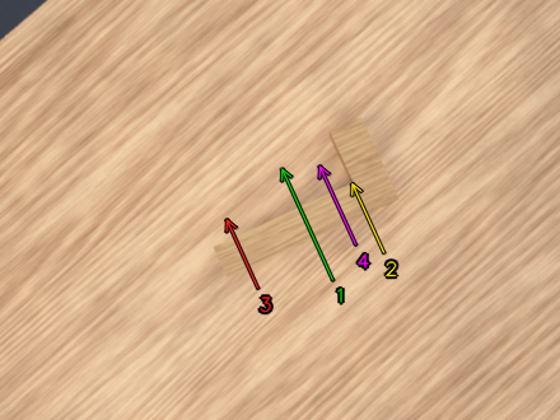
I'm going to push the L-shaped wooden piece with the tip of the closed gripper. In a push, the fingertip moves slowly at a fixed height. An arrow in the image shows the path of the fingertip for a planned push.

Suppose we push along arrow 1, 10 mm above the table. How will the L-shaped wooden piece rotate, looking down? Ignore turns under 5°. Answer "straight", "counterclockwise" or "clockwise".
clockwise
